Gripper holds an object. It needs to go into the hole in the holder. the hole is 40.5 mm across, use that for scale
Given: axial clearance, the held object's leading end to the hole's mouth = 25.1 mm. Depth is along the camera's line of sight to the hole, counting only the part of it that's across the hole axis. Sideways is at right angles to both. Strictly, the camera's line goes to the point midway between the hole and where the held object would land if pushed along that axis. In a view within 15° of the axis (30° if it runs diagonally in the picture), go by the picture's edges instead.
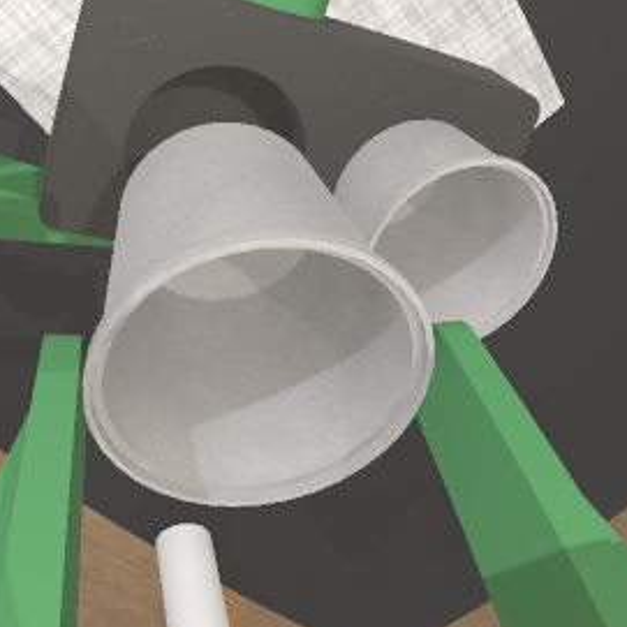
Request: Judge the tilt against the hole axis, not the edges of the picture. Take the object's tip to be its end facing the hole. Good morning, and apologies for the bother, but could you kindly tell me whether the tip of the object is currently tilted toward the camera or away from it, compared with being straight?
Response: Away
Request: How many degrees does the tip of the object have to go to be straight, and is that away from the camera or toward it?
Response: 2°, toward the camera
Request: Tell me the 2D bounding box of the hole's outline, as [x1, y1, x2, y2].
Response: [123, 66, 306, 236]
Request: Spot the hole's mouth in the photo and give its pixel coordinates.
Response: [216, 155]
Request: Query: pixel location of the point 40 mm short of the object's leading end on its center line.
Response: [254, 355]
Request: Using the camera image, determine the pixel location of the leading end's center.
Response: [221, 217]
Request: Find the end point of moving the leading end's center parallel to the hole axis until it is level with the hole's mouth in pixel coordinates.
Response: [201, 161]
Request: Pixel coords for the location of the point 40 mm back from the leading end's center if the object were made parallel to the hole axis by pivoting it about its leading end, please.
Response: [270, 355]
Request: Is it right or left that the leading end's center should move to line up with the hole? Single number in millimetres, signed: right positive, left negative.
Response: 3
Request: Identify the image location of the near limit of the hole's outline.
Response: [183, 72]
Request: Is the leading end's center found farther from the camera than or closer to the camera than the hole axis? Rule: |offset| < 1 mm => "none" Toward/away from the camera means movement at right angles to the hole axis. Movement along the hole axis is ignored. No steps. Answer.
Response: none
